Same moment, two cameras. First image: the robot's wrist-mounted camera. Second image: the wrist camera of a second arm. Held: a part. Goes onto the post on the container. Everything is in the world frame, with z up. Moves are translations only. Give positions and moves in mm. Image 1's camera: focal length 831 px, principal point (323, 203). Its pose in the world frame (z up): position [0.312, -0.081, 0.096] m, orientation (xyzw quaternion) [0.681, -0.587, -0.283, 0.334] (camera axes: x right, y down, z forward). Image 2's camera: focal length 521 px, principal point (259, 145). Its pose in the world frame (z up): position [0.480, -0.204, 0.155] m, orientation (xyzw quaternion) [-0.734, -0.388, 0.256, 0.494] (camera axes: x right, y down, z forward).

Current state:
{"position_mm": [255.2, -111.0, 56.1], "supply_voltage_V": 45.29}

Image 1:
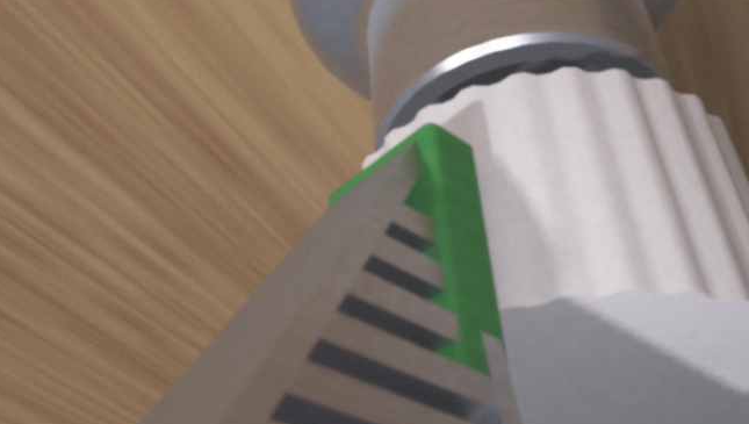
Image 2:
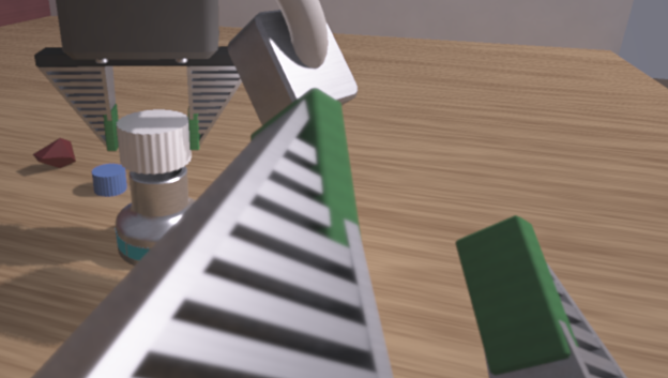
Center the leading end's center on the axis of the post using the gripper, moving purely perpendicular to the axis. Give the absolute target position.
[256.1, -110.8, 56.1]

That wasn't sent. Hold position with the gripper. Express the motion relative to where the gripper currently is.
[0.0, 0.0, 0.0]
